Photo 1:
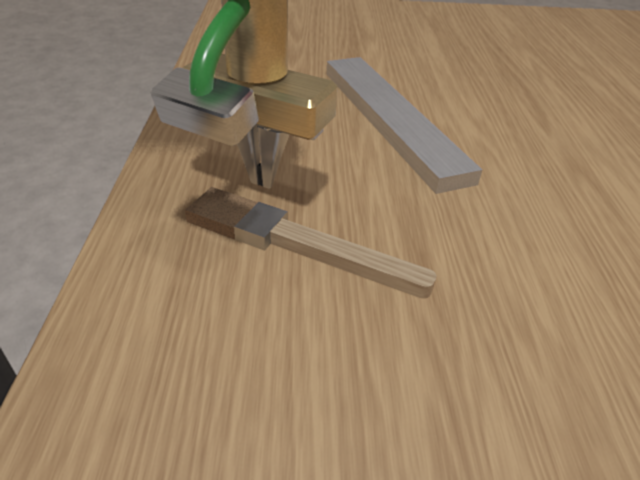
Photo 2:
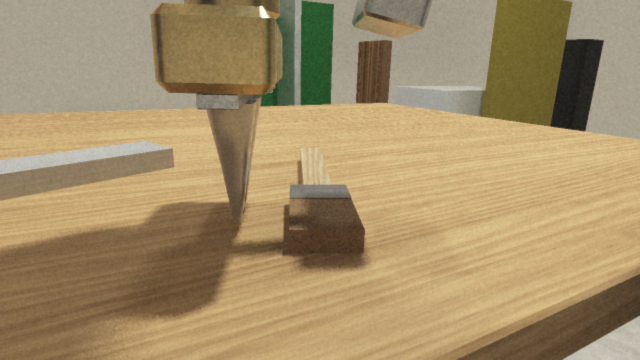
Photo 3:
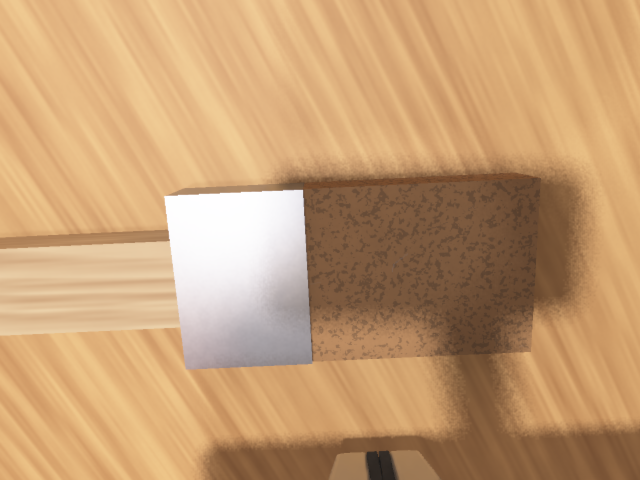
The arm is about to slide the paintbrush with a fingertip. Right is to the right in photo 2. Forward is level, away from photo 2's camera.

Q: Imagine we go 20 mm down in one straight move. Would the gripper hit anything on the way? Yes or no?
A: Yes
